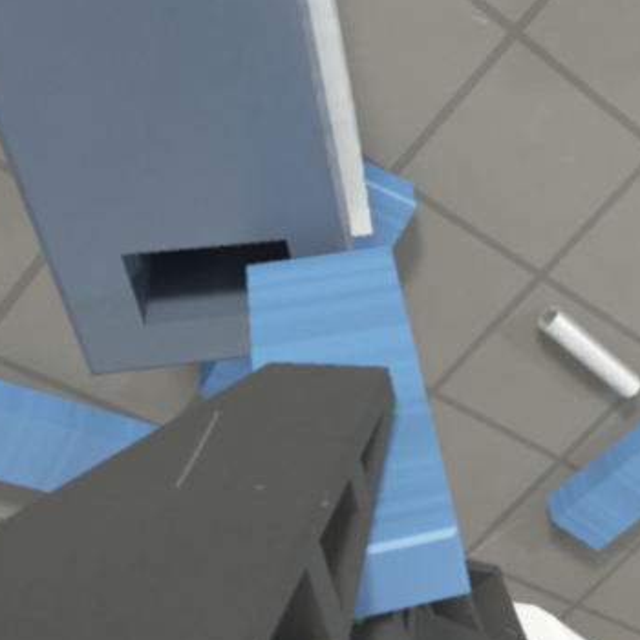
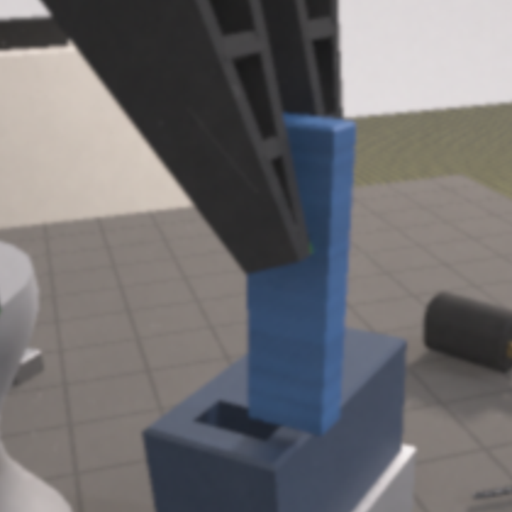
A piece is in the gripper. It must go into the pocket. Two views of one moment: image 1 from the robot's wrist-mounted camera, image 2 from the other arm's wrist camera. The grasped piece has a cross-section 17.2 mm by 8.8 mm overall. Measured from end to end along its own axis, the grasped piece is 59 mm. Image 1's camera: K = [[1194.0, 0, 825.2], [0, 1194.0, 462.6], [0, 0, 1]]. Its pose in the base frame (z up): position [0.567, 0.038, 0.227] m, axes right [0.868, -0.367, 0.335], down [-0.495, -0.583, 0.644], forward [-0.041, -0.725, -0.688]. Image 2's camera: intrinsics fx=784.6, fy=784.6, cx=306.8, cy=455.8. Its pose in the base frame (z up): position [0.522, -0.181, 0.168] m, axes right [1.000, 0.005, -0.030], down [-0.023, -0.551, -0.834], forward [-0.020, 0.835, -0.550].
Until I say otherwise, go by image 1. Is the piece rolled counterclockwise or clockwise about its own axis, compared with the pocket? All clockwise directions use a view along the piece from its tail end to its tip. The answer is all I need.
Counterclockwise
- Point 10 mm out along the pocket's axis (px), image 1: x=214, y=326
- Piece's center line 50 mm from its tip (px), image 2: x=299, y=173
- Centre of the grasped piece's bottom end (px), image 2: x=294, y=419
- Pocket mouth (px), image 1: x=215, y=282
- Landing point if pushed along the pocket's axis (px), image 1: x=325, y=269
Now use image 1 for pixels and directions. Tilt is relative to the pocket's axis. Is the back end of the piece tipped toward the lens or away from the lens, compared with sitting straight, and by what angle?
Toward the lens, 4°
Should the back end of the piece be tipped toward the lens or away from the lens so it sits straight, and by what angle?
Away from the lens, 4°
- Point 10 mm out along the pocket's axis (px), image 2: x=237, y=379
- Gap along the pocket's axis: 3.4 mm
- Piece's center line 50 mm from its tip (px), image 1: x=363, y=525
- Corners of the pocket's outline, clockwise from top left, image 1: x=120, y=254, x=286, y=239, x=302, y=308, x=144, y=325
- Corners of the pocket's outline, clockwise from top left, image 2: x=192, y=421, x=219, y=399, x=290, y=418, x=265, y=441
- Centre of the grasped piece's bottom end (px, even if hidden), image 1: x=327, y=283
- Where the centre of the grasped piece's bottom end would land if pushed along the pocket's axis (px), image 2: x=294, y=433
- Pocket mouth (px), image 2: x=241, y=419
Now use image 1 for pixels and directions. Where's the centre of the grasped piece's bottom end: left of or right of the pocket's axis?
Right
